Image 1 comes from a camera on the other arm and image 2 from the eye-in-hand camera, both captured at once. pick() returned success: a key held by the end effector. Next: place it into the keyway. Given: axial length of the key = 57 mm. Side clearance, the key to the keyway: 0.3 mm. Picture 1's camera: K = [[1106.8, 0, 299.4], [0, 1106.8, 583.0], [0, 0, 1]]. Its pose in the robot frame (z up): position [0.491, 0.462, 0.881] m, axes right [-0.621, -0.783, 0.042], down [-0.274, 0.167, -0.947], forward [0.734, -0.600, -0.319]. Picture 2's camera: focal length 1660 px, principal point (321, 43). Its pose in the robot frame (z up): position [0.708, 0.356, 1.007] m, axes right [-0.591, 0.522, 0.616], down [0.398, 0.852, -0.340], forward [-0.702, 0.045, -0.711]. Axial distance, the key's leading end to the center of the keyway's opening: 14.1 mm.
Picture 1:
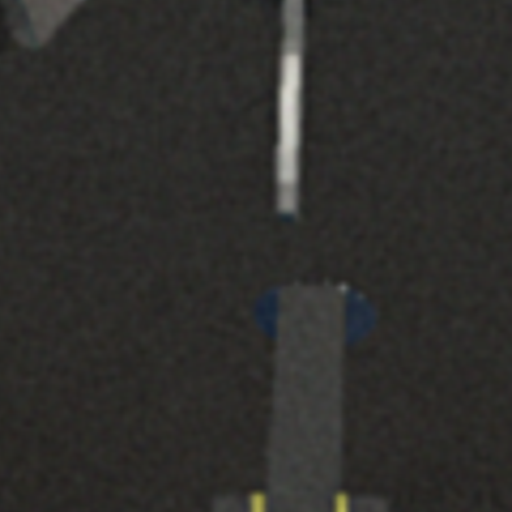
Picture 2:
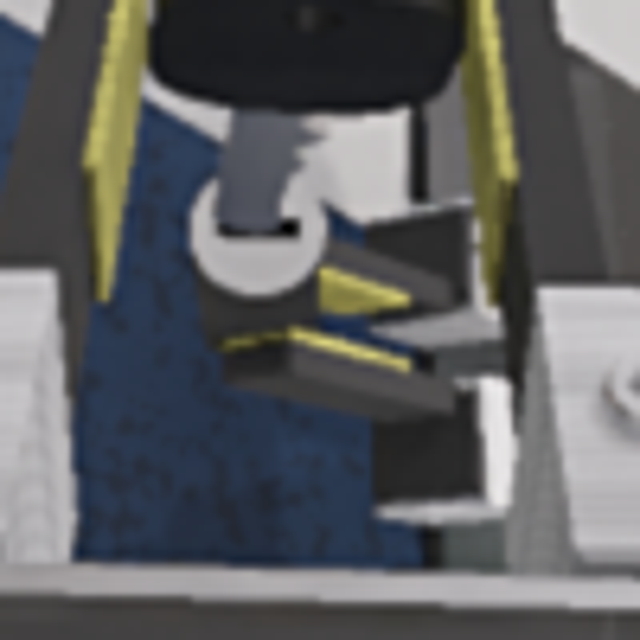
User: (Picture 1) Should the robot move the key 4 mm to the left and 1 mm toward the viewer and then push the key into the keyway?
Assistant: No. That move goes the wrong way. Swing the key's back end 6 degrees away from the viewer, pivoting on its tip. Move the key 4 mm to the right and 1 mm toward the viewer. Then push it straight in.
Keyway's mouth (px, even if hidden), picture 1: (314, 316)
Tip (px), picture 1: (286, 216)
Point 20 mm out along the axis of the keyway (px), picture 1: (322, 175)
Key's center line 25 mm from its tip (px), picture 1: (293, 39)
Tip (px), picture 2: (252, 223)
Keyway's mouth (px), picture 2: (258, 228)
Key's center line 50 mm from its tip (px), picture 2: (311, 14)
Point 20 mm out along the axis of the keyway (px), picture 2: (255, 162)
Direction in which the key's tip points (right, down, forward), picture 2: [-0.12, 0.40, 0.91]
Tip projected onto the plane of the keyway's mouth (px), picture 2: (254, 265)
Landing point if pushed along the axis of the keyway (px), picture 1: (279, 316)
